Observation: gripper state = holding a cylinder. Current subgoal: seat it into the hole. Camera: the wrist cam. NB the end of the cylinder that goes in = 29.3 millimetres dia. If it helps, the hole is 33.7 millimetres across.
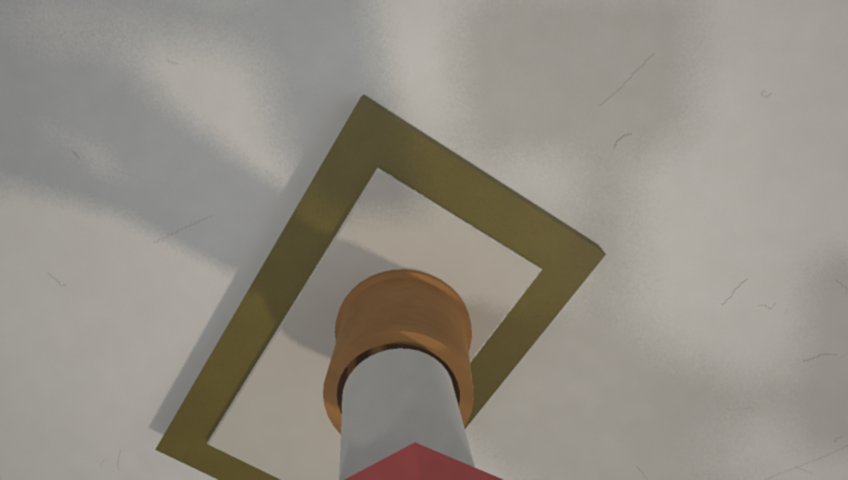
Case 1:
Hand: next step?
Swing the cylinder's back end 6.6 degrees to the left, pivoting on its leading end. Move the cylinder 3.5 mm away from the viewer. Then slide it straight in.
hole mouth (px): [398, 397]
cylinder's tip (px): [398, 397]
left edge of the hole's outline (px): [336, 393]
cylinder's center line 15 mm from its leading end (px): [402, 435]
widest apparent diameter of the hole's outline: 123 px
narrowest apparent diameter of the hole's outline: 103 px
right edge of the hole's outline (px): [459, 402]
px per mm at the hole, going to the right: 3.7
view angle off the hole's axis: 35.7 degrees
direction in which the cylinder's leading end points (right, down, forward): [-0.11, -0.34, 0.94]
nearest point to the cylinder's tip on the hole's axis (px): [397, 408]
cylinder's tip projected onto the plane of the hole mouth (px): [399, 386]
